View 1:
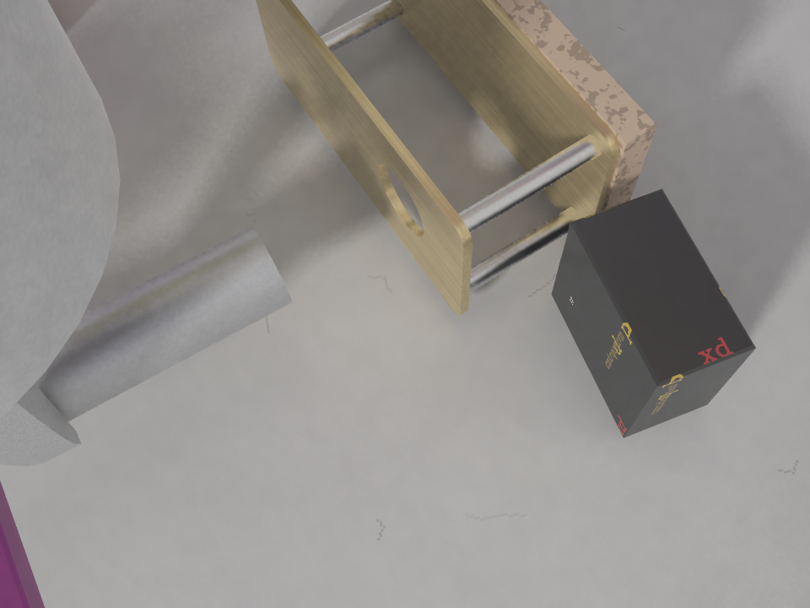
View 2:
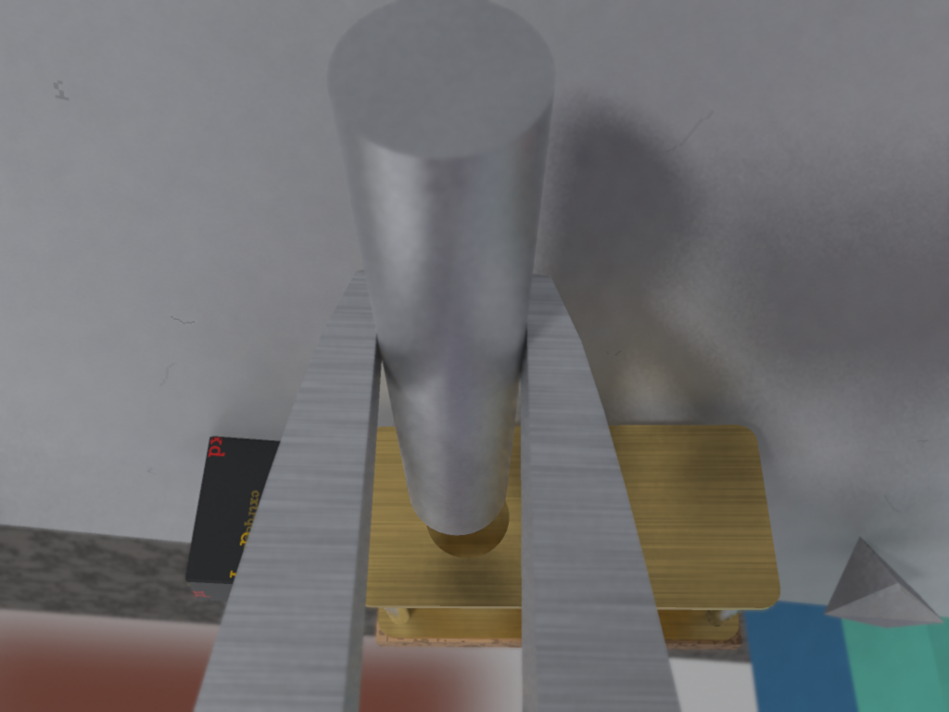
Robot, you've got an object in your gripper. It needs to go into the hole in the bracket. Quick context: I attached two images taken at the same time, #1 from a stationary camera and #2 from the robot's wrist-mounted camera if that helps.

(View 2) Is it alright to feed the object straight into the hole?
No. Tilt the object's rear end 2.7° left, pivoting on its tip. Move the object 0.09 cm right and 0.45 cm farther from the camera. Then slide it straight in.
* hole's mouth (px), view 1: (401, 201)
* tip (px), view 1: (271, 265)
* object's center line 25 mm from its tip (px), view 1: (166, 320)
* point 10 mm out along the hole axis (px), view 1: (363, 222)
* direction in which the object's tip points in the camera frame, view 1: [0.86, -0.47, 0.17]
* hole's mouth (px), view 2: (467, 516)
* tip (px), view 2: (457, 486)
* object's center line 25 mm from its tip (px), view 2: (455, 434)
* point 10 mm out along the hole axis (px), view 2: (465, 502)
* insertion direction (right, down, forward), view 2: [0.05, 0.47, 0.88]
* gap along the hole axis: 3.30 cm
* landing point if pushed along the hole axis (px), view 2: (466, 536)
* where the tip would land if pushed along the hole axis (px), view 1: (400, 190)
